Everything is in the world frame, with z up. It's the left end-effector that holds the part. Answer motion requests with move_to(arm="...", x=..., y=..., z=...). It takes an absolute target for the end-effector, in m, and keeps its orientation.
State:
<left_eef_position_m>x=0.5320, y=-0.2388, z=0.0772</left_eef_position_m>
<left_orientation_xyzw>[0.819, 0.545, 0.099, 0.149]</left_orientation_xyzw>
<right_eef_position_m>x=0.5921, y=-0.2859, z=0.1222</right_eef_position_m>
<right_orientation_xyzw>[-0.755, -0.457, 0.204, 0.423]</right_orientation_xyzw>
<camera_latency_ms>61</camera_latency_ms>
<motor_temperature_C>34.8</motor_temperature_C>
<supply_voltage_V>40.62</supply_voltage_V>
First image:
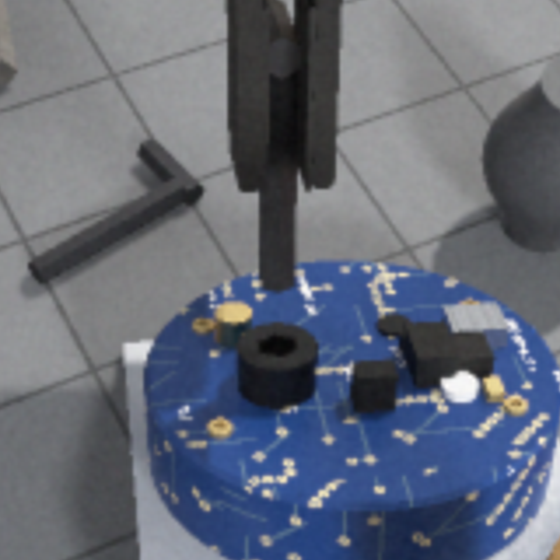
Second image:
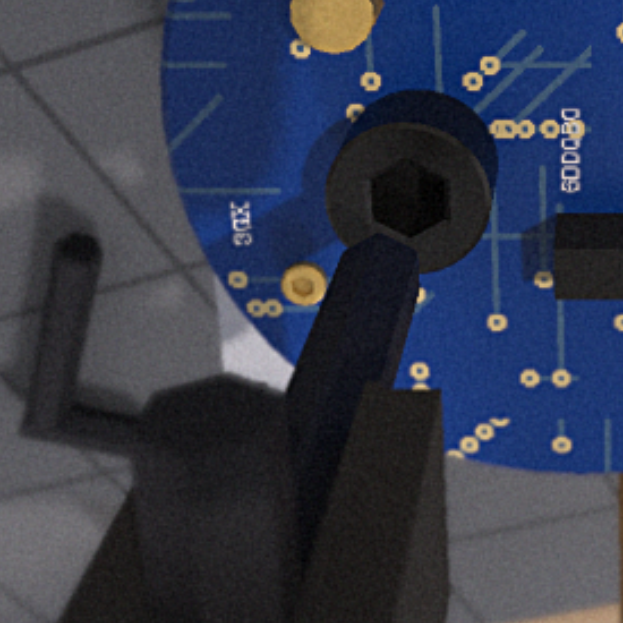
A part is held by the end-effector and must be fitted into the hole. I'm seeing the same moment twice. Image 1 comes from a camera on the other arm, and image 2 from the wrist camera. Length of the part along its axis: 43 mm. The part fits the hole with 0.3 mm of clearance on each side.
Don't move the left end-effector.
move_to(arm="left", x=0.5320, y=-0.2388, z=0.0772)

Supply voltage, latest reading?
40.62 V
